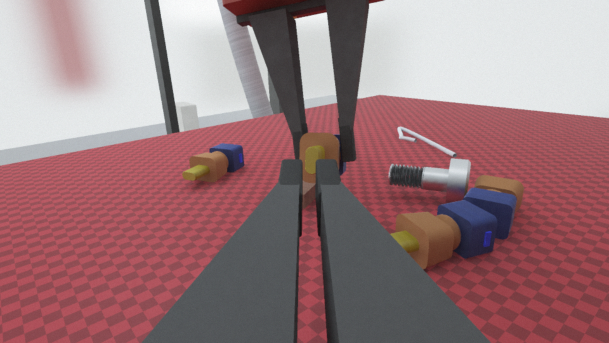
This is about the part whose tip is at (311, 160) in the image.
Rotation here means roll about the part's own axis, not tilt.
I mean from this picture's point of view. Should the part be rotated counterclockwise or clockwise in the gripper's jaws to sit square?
Counterclockwise

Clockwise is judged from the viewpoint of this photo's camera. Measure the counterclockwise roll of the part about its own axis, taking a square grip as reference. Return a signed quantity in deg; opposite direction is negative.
-8

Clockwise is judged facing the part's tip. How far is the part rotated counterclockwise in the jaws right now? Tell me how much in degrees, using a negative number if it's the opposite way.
-8

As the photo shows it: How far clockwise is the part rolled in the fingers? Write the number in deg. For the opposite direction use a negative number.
8
